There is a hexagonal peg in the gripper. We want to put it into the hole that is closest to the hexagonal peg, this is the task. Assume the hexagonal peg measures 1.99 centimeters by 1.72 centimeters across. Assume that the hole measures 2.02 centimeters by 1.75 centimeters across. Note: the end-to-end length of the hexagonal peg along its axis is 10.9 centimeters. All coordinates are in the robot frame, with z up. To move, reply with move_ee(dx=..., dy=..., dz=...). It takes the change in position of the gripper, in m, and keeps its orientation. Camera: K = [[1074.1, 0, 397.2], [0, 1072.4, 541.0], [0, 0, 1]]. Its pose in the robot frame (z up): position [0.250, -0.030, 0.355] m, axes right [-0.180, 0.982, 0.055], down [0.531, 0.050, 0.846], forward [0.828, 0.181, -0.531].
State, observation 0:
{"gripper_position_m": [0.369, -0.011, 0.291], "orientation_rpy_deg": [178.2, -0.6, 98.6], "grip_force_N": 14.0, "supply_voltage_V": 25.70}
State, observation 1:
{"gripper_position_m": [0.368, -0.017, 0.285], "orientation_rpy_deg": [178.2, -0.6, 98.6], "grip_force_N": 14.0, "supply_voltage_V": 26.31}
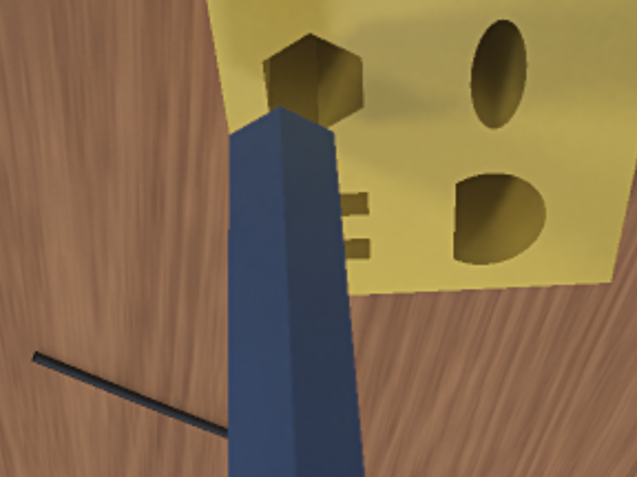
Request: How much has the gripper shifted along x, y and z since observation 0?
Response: [-0.001, -0.006, -0.006]

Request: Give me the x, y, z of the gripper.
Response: [0.368, -0.017, 0.285]

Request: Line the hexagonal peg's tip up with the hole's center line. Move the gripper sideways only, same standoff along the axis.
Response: move_ee(dx=0.001, dy=0.006, dz=0.000)

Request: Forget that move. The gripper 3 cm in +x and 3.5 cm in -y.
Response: move_ee(dx=0.030, dy=-0.035, dz=0.000)
